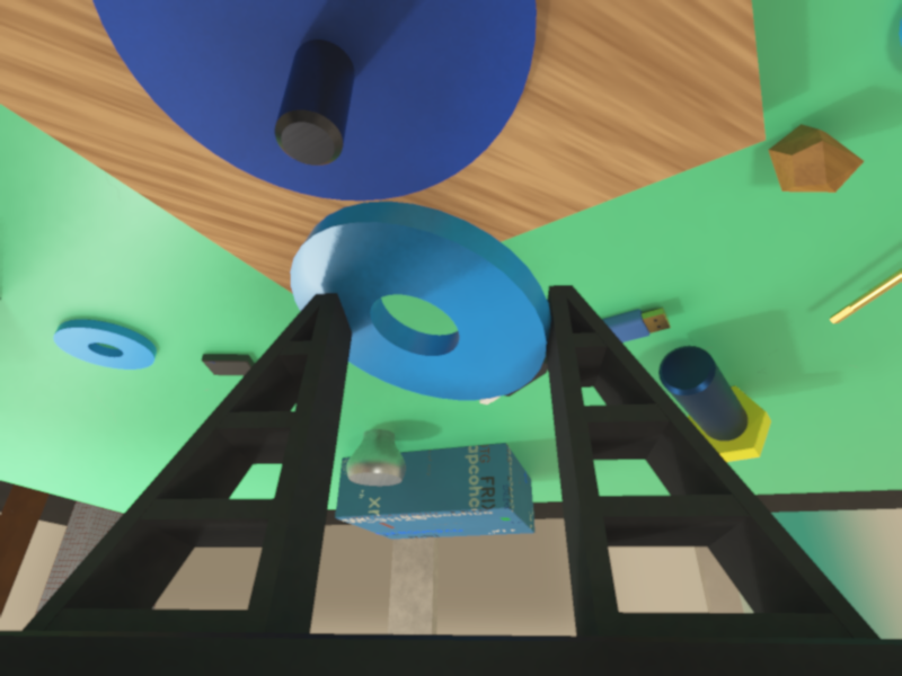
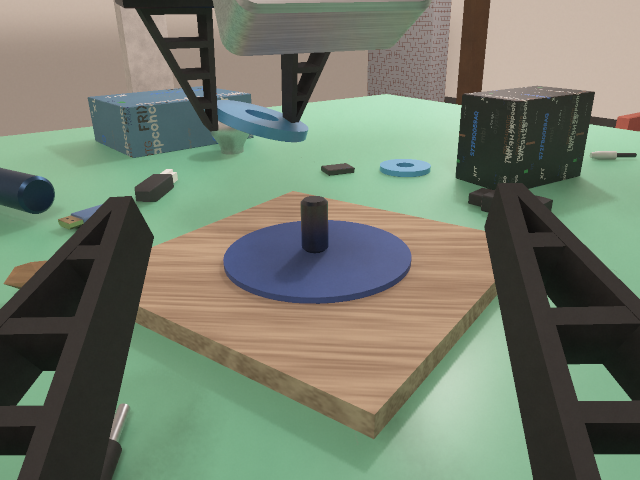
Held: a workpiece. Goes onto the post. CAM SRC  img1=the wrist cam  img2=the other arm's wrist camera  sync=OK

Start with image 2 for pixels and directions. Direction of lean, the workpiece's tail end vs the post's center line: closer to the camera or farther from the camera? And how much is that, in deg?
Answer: Closer, 1°
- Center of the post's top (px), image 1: (308, 144)
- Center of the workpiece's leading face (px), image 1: (423, 305)
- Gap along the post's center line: 36.7 mm
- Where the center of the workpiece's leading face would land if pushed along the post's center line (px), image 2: (264, 204)
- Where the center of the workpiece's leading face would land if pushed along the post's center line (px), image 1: (429, 155)
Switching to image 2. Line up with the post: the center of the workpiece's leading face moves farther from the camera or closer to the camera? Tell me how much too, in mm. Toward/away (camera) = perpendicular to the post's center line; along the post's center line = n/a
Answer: Farther, 5.2 mm
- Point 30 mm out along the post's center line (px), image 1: (282, 264)
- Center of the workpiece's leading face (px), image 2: (259, 125)
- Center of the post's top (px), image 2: (314, 199)
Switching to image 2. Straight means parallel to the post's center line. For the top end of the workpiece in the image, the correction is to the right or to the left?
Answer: left
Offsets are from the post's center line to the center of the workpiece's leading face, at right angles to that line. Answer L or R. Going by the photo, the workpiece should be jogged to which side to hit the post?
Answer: R
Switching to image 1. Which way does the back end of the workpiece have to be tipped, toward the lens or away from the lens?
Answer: Away from the lens
